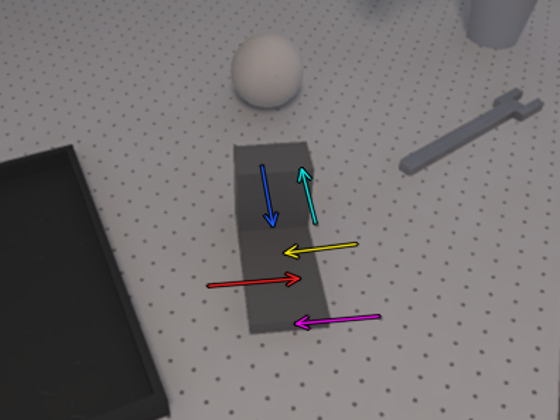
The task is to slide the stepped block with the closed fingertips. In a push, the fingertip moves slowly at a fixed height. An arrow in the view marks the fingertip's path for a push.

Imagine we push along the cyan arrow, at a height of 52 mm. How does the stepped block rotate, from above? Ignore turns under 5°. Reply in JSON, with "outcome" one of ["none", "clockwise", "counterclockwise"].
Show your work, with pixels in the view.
The push goes from (315, 223) to (301, 169).
In the view, it goes mostly up.
The center of mass is at (274, 217). Projected to the push's height, it's at (275, 194).
The push's line passes right of the center of mass.
Pushing up, right of the center of mass, turns it counterclockwise.
Answer: {"outcome": "counterclockwise"}
